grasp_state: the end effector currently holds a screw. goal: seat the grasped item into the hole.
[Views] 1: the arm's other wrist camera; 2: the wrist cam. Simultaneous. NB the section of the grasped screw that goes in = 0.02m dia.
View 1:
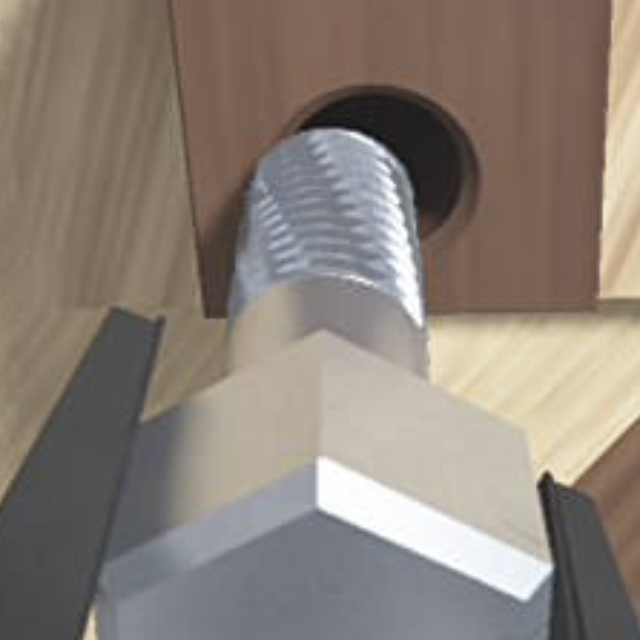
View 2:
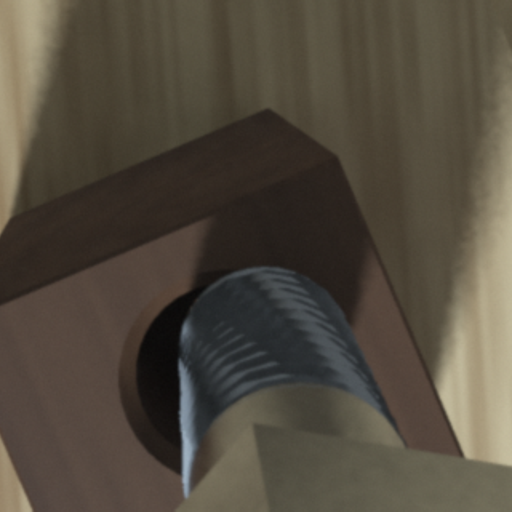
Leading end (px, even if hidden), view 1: (328, 203)
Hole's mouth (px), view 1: (372, 183)
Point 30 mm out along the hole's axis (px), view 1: (365, 323)
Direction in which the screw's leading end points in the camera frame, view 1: [-0.02, -0.46, 0.89]
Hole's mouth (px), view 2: (227, 378)
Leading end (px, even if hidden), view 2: (263, 346)
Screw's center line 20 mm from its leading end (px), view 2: (281, 416)
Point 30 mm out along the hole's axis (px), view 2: (253, 477)
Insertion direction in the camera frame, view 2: [0.00, -0.03, 1.00]
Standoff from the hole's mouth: 0.8 mm
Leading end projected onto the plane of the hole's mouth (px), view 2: (262, 344)
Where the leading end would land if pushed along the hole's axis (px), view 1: (328, 199)
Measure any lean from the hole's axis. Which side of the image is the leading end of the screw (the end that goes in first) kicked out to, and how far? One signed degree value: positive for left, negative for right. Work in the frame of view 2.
-2.4°
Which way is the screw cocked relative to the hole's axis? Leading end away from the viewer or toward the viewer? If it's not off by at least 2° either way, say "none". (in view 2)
Toward
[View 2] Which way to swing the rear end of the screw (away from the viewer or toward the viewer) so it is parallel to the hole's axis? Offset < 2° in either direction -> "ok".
Toward
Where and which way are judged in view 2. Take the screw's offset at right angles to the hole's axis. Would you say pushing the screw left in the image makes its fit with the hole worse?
No
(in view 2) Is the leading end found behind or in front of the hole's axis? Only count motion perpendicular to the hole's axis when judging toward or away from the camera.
In front
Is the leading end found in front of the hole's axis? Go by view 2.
Yes
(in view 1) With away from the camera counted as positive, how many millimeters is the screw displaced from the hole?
2.6 mm
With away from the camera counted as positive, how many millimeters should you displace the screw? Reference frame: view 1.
-2.6 mm
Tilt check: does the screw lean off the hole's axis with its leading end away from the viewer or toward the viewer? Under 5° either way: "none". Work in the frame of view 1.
none
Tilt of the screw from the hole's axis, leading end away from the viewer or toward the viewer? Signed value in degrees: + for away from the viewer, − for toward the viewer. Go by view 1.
3.6
